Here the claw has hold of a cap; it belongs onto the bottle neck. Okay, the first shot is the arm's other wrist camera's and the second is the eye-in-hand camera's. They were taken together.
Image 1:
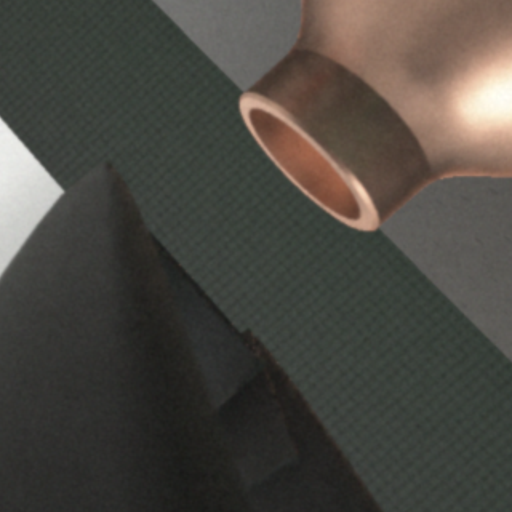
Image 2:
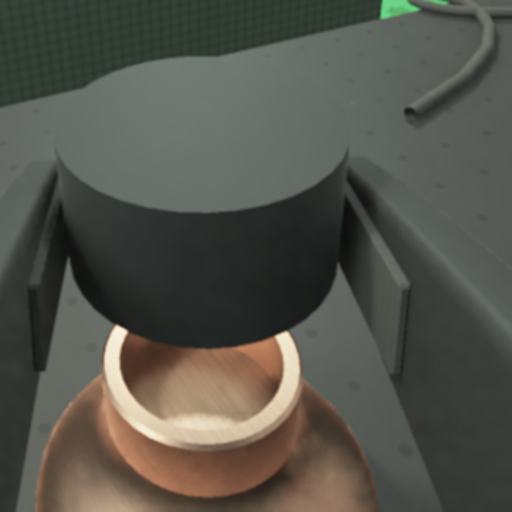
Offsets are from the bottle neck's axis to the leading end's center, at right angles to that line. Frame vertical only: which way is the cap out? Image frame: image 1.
Toward the bottom
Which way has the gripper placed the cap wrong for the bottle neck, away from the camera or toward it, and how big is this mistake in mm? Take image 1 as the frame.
Toward the camera, 6.7 mm.
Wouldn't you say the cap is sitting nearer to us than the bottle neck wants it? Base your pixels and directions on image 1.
Yes
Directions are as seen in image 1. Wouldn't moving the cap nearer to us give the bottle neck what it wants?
No
